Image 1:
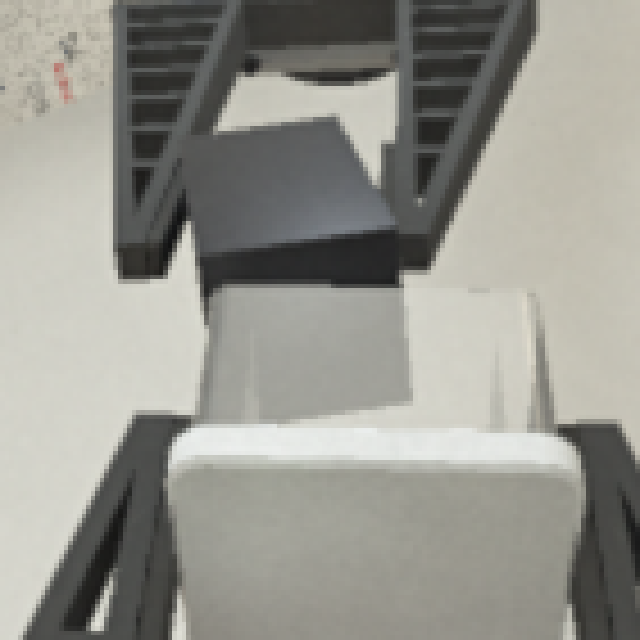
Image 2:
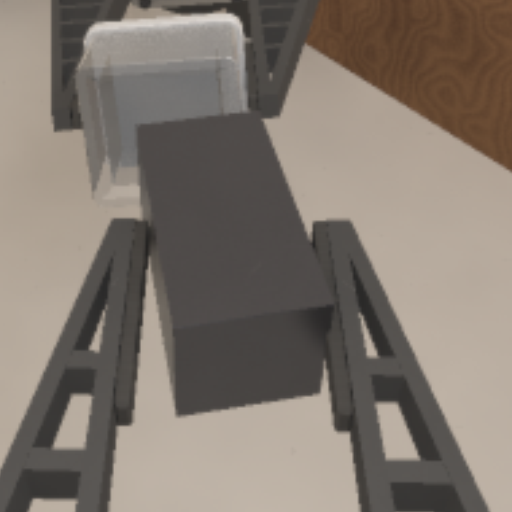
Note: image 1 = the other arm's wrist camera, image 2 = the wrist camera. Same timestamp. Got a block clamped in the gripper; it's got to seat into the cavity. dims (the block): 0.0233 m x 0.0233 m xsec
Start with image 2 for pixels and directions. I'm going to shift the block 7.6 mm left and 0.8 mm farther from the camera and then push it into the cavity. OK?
Not yet. Swing the block's tail end 14° left and 14° closer to the camera, pivoting on its tip. Twist it 4° counterclockwise, as seen from its tail end. Then make that move, and guide it straight in.

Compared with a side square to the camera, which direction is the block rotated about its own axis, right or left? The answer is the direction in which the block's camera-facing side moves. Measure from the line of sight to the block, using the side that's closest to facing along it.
Right
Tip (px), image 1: (307, 332)
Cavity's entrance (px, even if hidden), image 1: (373, 400)
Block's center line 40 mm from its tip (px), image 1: (268, 208)
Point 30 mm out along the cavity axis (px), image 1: (374, 227)
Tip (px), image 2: (197, 162)
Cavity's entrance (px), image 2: (162, 136)
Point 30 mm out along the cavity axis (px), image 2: (149, 214)
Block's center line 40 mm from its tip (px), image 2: (246, 343)
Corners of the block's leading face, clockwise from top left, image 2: (135, 124), (259, 109), (254, 196), (141, 211)
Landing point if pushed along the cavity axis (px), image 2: (199, 136)
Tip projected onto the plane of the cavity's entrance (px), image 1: (303, 402)
